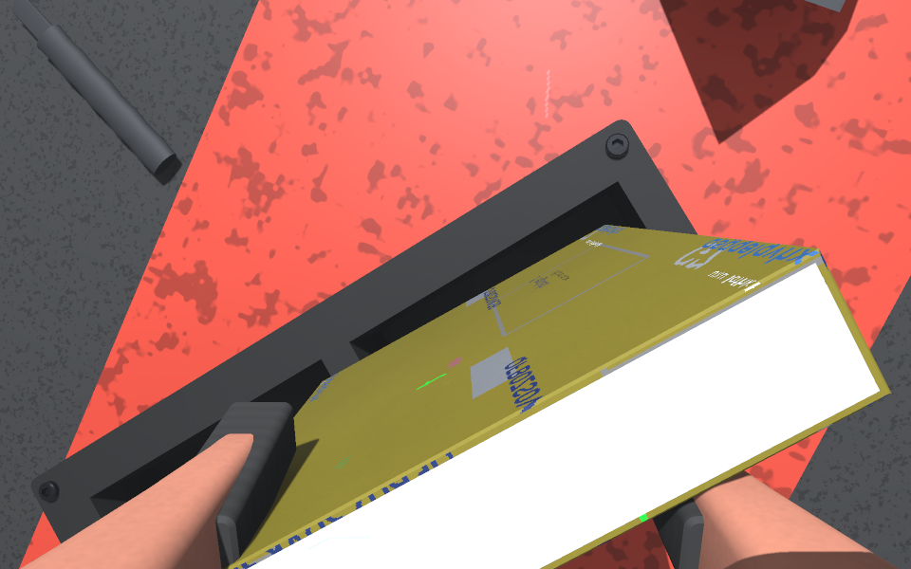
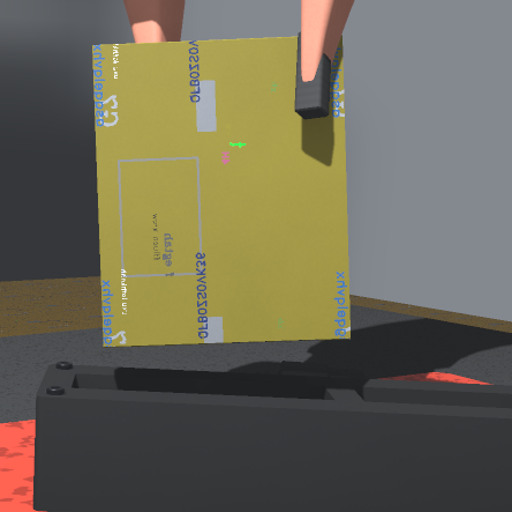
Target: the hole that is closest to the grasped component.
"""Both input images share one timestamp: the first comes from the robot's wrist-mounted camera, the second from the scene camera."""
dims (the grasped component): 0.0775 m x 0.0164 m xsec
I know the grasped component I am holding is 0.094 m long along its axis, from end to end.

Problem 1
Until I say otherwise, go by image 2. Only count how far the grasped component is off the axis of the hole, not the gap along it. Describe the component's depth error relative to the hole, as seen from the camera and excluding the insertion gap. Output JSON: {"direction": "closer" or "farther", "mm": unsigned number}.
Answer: {"direction": "farther", "mm": 5.2}
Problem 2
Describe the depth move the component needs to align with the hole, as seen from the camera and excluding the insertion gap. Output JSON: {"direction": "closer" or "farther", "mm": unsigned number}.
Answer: {"direction": "closer", "mm": 5.2}
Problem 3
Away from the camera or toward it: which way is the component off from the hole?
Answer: away
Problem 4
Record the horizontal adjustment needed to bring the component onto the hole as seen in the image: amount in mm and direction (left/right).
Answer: 6.8 mm left
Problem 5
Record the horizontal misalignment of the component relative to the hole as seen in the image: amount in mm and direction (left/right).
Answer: 6.8 mm right
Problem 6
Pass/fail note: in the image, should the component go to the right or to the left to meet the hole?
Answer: To the left
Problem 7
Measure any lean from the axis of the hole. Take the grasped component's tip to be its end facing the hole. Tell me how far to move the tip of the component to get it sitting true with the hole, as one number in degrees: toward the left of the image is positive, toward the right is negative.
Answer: 5°
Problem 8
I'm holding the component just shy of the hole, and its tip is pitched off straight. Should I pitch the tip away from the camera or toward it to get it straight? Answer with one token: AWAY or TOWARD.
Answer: AWAY
